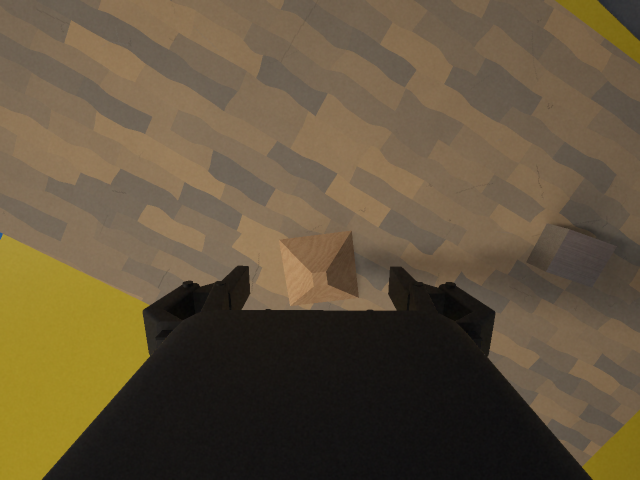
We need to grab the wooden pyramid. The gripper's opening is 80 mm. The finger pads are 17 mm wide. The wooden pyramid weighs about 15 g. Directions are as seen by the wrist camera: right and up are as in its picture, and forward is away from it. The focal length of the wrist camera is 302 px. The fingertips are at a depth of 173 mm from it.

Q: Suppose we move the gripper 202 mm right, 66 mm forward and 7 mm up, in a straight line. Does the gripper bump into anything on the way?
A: Yes.
